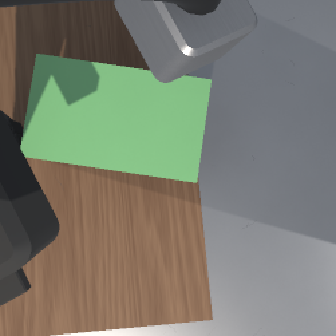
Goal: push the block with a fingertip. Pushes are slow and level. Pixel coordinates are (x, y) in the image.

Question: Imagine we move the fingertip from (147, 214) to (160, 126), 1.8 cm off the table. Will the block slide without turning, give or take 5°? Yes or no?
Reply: No
